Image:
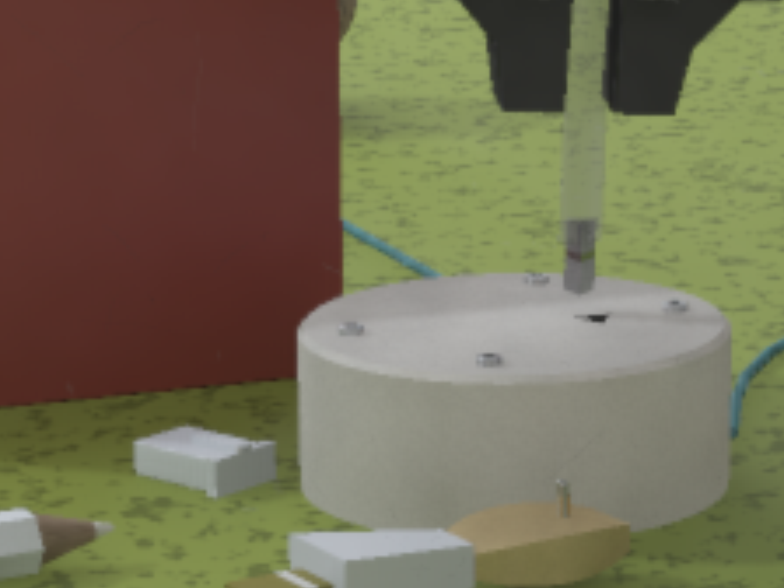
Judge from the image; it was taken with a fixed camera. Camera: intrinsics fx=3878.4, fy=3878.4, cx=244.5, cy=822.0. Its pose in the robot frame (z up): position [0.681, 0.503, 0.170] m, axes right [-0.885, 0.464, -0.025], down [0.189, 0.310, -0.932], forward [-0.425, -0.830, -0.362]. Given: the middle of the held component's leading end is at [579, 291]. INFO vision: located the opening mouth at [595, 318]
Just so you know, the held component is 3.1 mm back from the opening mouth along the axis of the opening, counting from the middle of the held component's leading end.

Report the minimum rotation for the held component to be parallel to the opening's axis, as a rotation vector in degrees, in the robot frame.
[1, 1, 0]
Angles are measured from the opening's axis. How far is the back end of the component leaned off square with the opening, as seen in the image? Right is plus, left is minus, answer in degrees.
2°
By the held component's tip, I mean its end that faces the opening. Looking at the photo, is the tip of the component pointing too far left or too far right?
It's pointing too far left.
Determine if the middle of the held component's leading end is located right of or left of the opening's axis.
Left
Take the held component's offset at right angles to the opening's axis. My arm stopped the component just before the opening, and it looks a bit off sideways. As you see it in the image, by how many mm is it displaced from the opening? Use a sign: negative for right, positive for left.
+2.5 mm
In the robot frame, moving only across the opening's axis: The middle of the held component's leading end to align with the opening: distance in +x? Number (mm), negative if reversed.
0.2
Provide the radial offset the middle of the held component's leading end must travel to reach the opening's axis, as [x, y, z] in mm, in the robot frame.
[0.2, 4.9, 0.0]
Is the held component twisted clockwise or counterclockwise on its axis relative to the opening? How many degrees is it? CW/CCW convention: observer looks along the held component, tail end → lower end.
Can't tell exactly from this view: probably between 49 degrees clockwise and 5 degrees counterclockwise. A closer look or another angle would help.
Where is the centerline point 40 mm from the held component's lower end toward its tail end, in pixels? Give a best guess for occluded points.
[587, 31]
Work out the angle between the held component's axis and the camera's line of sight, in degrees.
76 degrees
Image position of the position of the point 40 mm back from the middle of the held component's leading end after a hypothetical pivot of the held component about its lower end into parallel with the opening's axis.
[580, 31]
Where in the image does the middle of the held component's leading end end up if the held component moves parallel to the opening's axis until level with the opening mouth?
[578, 311]
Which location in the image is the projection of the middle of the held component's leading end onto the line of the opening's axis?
[595, 298]
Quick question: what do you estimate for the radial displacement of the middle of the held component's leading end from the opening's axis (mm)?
4.9 mm
